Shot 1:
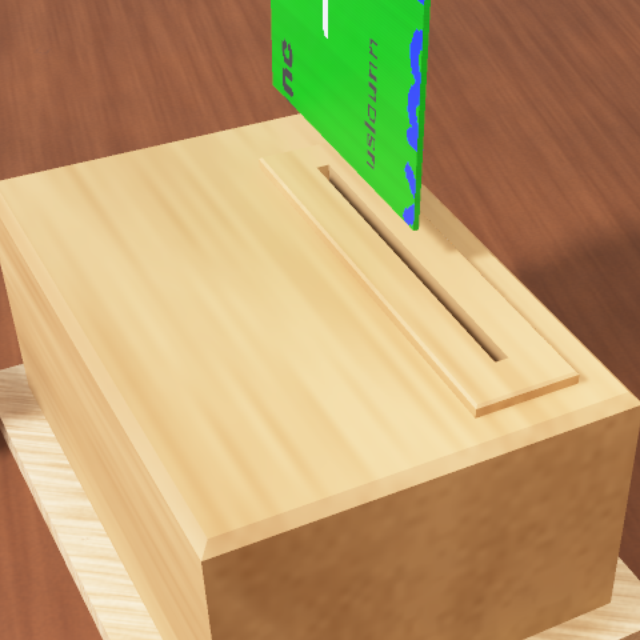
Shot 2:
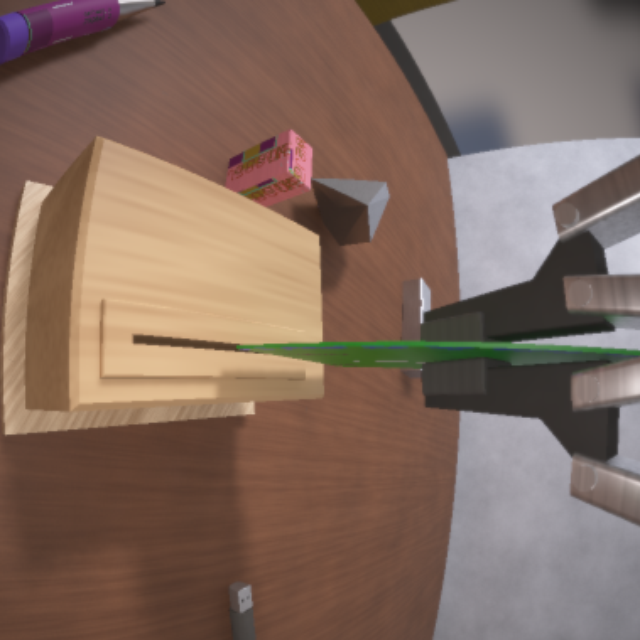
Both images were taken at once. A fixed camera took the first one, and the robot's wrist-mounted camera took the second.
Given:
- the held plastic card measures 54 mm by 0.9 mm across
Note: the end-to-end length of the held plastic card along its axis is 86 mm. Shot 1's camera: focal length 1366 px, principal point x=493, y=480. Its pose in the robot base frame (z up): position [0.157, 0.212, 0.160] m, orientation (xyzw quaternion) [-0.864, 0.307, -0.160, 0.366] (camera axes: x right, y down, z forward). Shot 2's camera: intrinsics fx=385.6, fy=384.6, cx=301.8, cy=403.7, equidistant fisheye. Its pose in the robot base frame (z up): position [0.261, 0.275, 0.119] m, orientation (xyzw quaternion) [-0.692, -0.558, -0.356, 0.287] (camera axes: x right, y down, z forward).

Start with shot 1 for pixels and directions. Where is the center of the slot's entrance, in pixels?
x=404, y=254
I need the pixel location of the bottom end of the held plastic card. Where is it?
x=339, y=152
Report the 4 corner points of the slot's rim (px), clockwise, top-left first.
x=317, y=168, x=329, y=165, x=507, y=356, x=494, y=361
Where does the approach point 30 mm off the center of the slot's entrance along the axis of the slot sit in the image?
x=406, y=60
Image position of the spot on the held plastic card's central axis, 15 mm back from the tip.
x=340, y=58
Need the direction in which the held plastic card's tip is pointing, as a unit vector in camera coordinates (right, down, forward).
[-0.08, 0.78, 0.62]
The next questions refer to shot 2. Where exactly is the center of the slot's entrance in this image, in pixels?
x=228, y=346
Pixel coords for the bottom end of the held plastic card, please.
x=297, y=357
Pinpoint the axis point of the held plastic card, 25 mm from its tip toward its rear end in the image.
x=376, y=358
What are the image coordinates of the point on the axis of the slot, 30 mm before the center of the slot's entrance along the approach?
x=329, y=333
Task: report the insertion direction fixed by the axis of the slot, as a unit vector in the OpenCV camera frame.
[-0.81, 0.00, 0.58]
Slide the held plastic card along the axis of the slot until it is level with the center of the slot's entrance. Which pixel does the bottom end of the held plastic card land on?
x=287, y=358
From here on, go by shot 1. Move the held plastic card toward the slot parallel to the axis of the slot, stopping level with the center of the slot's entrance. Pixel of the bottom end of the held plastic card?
x=340, y=171
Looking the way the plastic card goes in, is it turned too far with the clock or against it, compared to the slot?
With it
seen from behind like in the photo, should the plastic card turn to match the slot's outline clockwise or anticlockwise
anticlockwise
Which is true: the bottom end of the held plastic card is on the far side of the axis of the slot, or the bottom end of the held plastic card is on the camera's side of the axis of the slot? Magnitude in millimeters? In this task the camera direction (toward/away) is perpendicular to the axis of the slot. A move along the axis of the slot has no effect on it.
23.0 mm to the far side
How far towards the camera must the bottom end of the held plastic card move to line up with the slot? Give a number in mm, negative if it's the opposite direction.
23.0
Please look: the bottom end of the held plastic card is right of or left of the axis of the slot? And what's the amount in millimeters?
9.6 mm left
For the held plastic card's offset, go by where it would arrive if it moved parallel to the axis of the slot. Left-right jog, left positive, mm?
-9.6 mm
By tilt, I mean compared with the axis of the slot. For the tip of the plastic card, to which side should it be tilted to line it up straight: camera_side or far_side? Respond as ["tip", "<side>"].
["tip", "far_side"]
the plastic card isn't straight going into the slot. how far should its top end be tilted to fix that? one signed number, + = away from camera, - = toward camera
-4°
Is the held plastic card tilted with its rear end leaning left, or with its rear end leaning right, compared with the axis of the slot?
Right
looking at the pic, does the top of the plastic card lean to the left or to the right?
right
